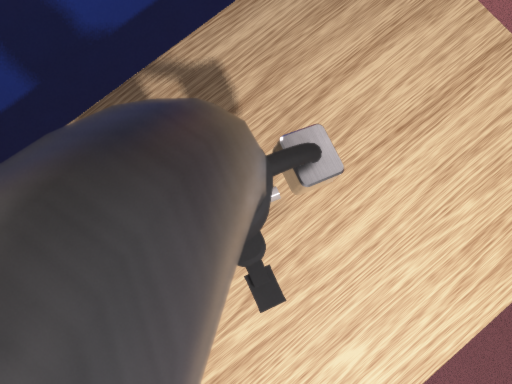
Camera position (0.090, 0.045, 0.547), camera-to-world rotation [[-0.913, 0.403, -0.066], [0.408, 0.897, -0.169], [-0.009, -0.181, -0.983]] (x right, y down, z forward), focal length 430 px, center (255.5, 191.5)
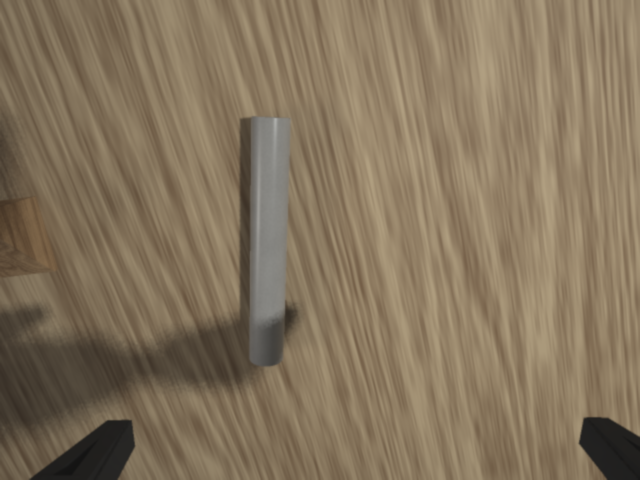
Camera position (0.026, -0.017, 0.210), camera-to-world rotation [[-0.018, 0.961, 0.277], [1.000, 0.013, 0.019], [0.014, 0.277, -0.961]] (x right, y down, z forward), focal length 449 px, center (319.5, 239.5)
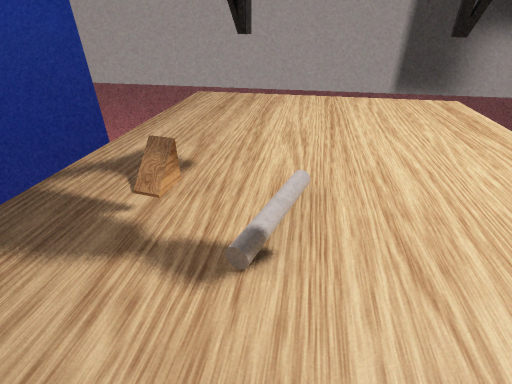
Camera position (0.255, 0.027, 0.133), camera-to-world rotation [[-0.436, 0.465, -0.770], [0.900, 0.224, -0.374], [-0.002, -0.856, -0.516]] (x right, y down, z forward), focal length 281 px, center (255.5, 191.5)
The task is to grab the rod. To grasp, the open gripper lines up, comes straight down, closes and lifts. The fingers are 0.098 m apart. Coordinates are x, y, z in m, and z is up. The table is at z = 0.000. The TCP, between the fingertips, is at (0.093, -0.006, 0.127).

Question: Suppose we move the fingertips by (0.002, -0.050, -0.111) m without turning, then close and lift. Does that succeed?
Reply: No.
